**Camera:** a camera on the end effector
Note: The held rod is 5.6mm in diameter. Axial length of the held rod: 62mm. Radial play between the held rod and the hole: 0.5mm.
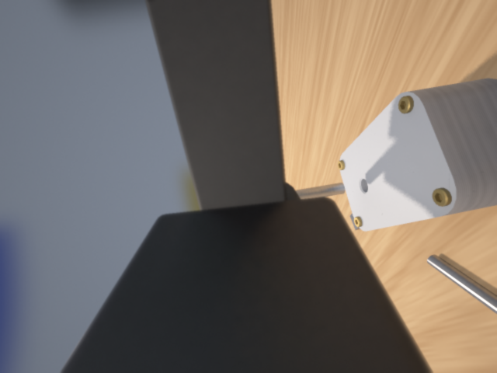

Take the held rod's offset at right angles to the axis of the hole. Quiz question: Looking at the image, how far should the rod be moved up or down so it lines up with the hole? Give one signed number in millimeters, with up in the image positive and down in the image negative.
-0.8 mm
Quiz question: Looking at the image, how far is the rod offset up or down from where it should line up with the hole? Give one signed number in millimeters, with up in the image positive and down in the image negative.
+0.8 mm
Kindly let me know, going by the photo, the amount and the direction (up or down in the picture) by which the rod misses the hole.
Up, 0.8 mm
